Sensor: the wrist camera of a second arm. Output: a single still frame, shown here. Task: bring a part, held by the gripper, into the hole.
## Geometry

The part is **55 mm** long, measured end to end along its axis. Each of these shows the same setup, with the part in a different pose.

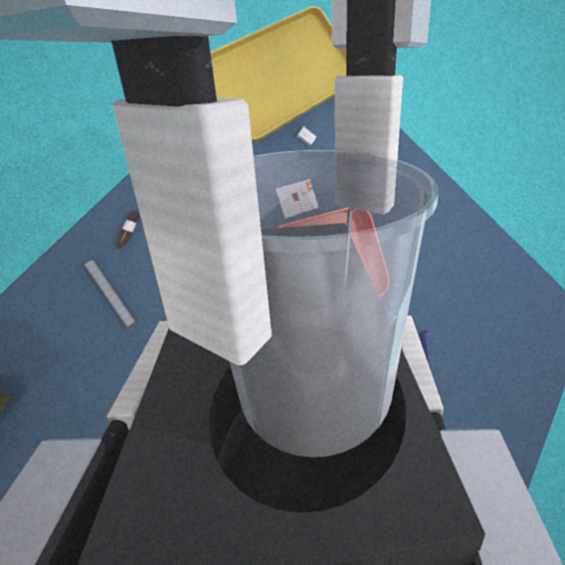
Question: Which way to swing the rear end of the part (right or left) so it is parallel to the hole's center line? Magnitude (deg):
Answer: 0 degrees
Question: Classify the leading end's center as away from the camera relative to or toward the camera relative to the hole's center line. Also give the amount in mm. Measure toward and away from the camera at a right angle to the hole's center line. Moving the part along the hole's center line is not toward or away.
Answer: Away, 3.9 mm
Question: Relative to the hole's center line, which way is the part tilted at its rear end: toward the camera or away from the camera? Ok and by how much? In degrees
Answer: 0 degrees
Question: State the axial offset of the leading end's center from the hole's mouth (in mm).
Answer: 2.0 mm

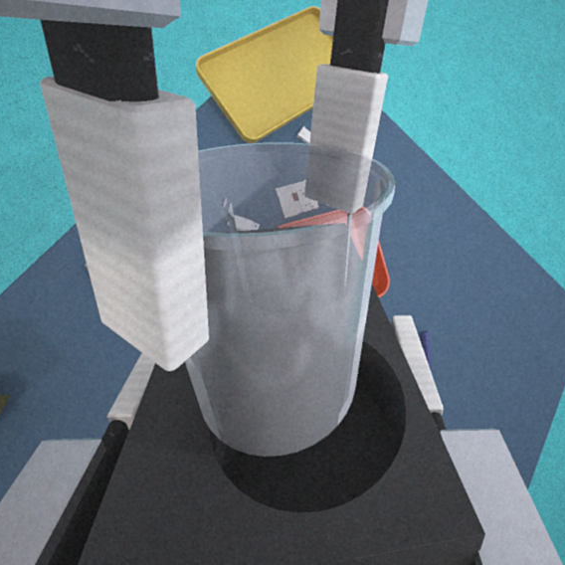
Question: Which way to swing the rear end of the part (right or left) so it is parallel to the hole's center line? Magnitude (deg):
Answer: Left, 1 degree
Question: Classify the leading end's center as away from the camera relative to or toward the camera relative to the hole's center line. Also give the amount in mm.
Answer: Away, 4.3 mm
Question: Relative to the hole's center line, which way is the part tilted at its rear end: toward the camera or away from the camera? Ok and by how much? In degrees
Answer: Toward, 1 degree
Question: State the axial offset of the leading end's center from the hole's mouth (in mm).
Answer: 4.2 mm

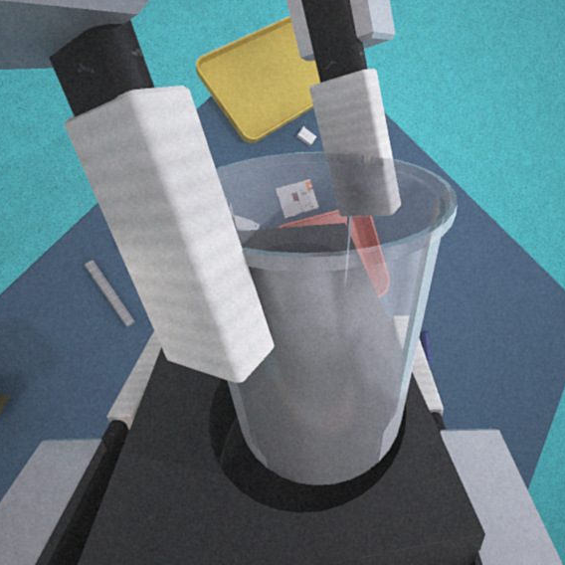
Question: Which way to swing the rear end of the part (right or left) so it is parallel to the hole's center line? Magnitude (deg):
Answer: 0 degrees
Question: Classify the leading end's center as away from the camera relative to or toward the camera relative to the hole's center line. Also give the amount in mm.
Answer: Toward, 1.8 mm
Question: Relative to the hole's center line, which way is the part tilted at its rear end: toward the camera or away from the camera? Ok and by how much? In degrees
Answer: 0 degrees
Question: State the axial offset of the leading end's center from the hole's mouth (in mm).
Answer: 2.9 mm

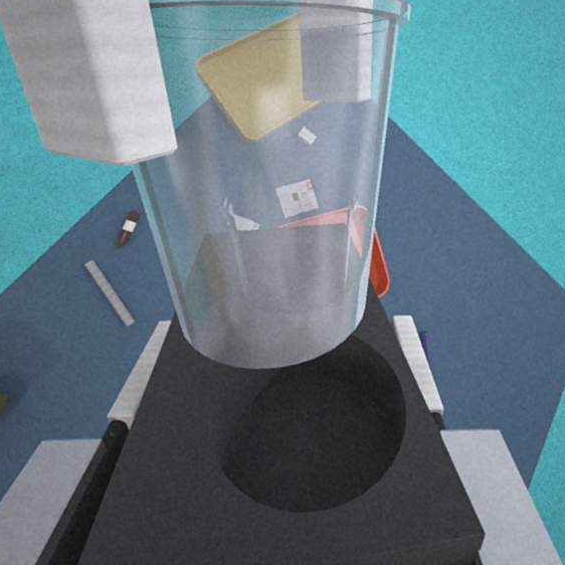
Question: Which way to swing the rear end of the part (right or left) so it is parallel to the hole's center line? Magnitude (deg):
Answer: 0 degrees
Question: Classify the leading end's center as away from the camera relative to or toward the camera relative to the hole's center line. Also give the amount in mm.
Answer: Away, 1.6 mm
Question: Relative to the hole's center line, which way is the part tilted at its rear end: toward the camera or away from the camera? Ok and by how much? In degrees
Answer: Away, 1 degree
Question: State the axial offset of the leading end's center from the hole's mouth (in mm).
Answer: 31.2 mm

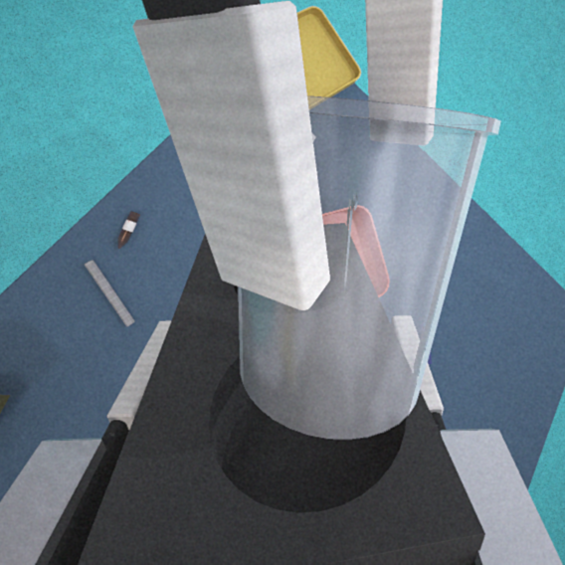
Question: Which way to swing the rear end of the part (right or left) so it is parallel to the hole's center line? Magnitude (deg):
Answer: Left, 7 degrees
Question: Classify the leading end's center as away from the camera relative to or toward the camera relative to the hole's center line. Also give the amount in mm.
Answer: Toward, 4.1 mm
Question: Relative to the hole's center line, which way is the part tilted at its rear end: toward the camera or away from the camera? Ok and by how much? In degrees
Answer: Away, 11 degrees
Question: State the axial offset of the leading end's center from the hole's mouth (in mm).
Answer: 16.2 mm
